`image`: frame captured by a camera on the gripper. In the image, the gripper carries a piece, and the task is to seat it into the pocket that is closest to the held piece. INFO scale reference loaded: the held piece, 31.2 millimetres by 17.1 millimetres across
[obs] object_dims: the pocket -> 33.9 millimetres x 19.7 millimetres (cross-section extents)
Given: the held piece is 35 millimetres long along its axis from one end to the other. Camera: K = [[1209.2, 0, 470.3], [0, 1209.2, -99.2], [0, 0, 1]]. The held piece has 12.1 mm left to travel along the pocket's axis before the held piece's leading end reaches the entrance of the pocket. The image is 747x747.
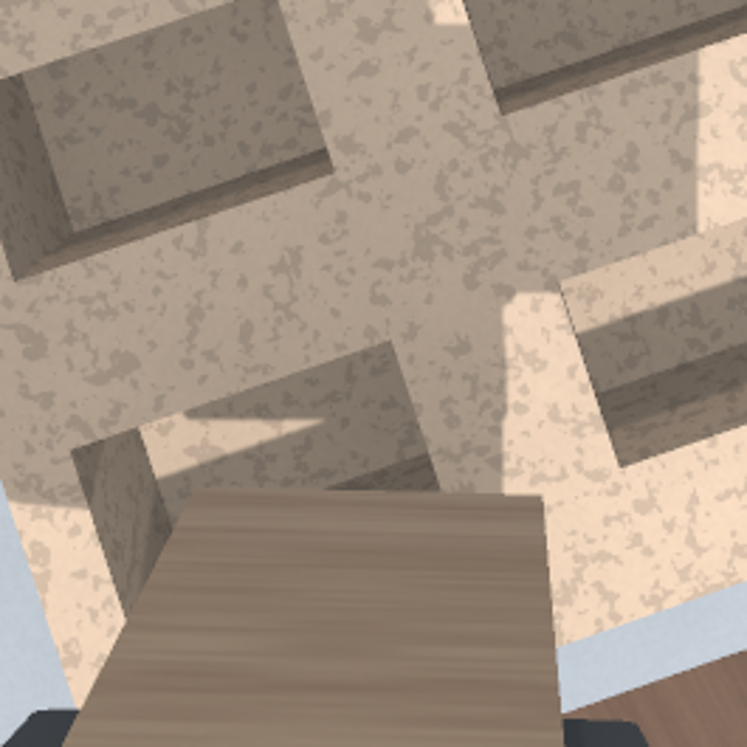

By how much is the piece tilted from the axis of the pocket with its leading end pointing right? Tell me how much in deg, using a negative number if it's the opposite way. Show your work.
Leading end at (367, 582)
20 mm back along its center line: (339, 733)
If it were straight, that would be at (349, 730)
The difference has a component of 8.7 px left
At about 13.56 px/mm, that's 8.7 / 13.56 = 0.6 mm
Its rear end leans asin(0.6 / 20) = 2° that way, so its leading end points right
Final answer: 2

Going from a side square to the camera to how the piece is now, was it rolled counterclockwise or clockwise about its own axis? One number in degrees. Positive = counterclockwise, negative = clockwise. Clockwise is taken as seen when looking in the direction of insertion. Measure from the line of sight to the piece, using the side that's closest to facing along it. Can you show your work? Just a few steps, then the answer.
Across its leading end, its midline runs from (201, 578) to (534, 587)
Square to the camera, that would run from (204, 550) to (532, 615)
So it's rolled about 10° counterclockwise
Final answer: 10

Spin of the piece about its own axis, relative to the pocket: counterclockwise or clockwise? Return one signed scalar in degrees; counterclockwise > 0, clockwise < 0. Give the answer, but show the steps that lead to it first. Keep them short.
Across its leading end, its midline runs from (201, 578) to (534, 587)
Matched to the pocket, that would run from (210, 634) to (526, 530)
So it's rolled about 19° clockwise
Final answer: -19

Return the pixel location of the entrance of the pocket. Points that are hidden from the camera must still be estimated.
(261, 488)

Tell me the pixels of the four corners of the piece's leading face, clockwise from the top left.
(203, 490), (536, 498), (533, 676), (200, 667)

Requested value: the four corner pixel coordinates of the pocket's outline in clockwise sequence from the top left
(69, 450), (391, 339), (453, 526), (131, 638)

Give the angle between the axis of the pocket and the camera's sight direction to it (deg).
26°

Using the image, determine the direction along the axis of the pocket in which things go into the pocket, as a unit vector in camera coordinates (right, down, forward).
[-0.02, 0.02, 1.00]

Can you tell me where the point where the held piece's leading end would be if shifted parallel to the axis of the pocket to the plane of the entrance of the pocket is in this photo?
(376, 517)
